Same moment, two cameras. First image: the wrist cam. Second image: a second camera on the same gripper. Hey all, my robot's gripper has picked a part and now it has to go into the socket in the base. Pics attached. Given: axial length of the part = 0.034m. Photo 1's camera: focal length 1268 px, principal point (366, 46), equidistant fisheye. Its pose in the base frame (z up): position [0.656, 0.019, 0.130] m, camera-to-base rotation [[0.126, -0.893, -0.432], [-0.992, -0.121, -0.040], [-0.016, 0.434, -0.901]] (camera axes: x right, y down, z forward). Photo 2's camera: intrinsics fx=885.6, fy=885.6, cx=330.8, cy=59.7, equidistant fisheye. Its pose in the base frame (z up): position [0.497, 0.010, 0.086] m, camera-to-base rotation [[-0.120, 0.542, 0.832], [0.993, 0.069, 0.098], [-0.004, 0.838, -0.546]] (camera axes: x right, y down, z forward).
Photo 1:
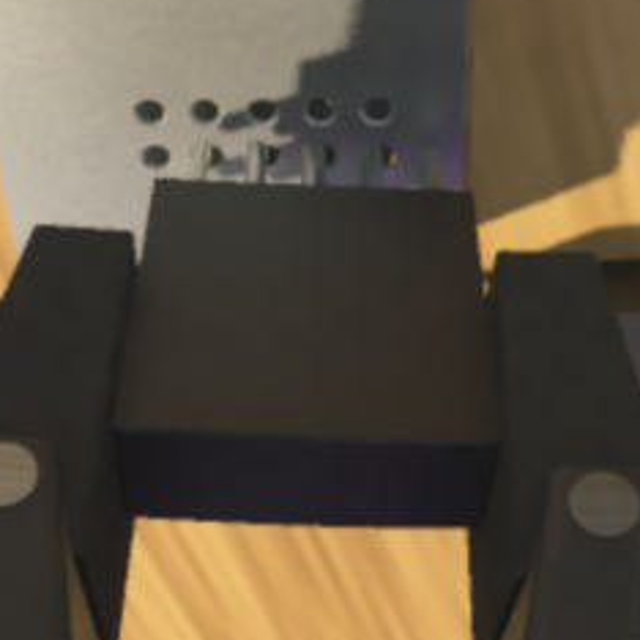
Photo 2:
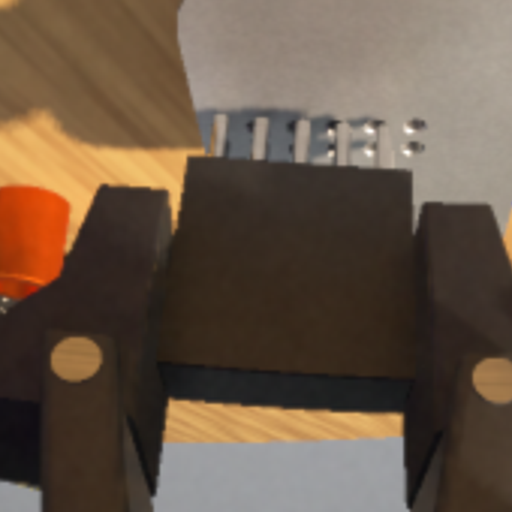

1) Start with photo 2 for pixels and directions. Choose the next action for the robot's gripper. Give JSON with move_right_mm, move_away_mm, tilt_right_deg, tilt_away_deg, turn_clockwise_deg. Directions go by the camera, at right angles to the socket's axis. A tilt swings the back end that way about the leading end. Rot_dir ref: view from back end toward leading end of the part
{"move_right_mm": 4.4, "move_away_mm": 2.7, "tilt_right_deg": 2, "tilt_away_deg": 2, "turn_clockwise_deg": -5}
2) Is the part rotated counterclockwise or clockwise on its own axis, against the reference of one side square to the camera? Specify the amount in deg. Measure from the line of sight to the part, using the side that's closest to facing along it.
0 degrees
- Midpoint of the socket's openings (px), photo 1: (264, 135)
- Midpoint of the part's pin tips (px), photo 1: (312, 173)
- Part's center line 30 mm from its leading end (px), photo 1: (306, 438)
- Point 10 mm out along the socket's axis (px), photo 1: (255, 206)
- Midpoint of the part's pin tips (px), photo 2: (302, 136)
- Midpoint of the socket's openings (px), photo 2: (336, 138)
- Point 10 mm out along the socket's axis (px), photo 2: (336, 204)
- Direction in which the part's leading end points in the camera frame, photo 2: [0.04, -0.74, 0.67]
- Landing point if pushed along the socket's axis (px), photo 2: (302, 125)
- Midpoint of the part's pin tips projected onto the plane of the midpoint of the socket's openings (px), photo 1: (313, 161)
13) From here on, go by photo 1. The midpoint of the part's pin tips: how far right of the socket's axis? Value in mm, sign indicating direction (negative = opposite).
4.7
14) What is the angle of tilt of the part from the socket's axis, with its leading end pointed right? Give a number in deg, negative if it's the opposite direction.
-2
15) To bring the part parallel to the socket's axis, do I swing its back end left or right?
Left
